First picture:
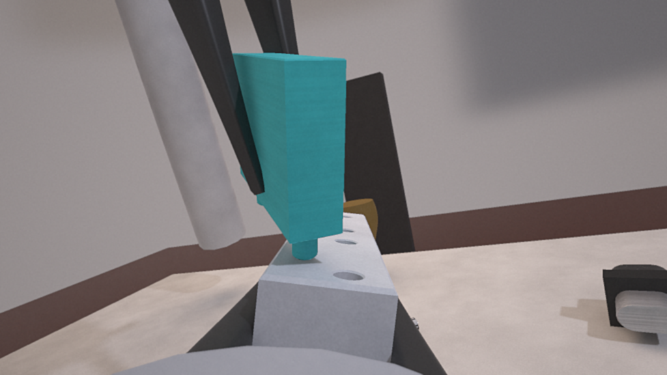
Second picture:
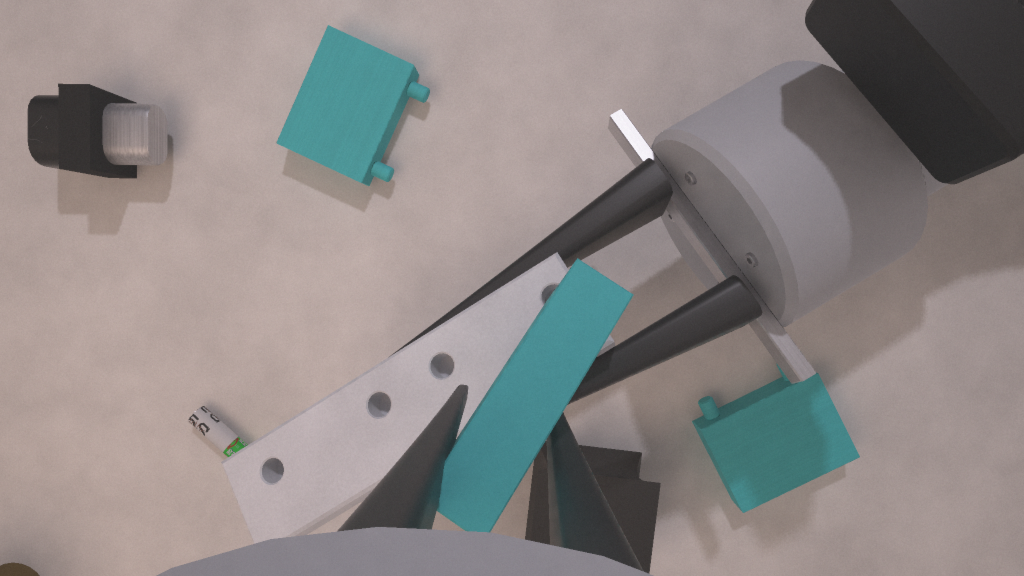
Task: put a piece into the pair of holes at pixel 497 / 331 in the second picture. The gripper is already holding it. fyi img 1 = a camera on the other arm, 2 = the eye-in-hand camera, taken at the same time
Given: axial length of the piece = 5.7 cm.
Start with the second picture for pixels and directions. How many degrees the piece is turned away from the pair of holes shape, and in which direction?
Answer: 27° counterclockwise
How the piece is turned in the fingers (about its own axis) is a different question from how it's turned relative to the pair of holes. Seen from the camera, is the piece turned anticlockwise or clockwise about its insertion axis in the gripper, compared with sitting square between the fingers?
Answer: Clockwise
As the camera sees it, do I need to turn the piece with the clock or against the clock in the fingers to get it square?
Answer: against
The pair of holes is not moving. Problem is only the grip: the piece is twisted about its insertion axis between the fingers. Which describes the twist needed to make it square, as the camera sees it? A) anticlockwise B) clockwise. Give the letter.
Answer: A
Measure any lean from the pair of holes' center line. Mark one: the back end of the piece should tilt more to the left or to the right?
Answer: left
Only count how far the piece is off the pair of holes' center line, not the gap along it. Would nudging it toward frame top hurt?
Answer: No
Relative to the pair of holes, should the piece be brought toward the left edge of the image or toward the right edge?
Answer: It should be brought toward the left edge.
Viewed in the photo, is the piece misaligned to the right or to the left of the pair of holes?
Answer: Right
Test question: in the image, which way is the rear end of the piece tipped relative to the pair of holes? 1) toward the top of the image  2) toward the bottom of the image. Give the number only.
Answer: 1
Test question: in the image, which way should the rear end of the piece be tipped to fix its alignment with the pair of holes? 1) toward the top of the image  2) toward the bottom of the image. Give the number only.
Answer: 2
